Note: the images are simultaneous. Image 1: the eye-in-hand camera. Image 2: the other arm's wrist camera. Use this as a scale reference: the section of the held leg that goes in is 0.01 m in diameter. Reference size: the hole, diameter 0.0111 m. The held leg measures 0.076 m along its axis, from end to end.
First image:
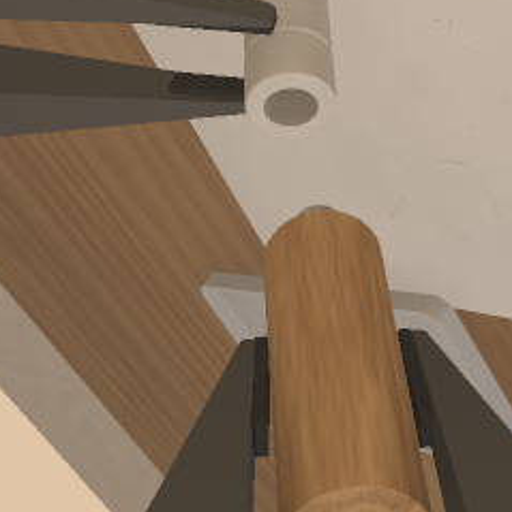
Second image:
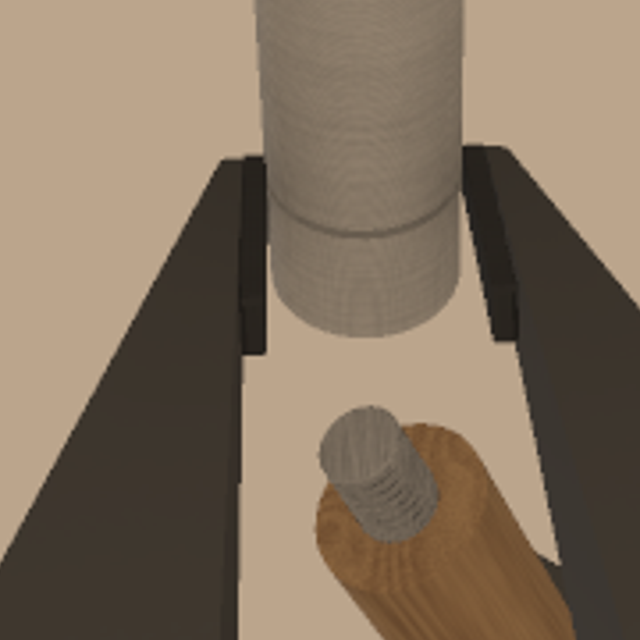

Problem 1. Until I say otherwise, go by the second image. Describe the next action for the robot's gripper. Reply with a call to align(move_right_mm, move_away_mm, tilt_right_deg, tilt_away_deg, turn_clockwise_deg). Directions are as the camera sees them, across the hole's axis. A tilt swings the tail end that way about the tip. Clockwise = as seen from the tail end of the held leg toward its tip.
align(1.3, -3.8, -22, -3, 0)
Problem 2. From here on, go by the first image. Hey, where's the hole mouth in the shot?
[291, 107]
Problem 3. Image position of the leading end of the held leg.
[318, 226]
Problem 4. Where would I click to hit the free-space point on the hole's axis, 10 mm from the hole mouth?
[292, 144]
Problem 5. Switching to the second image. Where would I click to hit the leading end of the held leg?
[358, 442]
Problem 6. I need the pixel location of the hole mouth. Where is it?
[365, 268]
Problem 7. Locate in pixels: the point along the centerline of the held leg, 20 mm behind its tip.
[425, 543]
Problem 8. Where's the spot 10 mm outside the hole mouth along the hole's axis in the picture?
[367, 340]
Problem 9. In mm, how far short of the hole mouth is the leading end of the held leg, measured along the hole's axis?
30.0 mm
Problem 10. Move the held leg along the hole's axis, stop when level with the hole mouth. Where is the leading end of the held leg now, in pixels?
[352, 241]
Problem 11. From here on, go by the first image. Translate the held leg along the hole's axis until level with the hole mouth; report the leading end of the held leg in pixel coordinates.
[310, 109]
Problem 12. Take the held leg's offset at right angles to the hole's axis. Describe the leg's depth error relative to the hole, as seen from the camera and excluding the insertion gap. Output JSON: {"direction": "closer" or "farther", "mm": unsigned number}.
{"direction": "farther", "mm": 1.0}
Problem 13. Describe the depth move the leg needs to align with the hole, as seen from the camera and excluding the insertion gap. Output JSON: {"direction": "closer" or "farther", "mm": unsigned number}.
{"direction": "closer", "mm": 1.0}
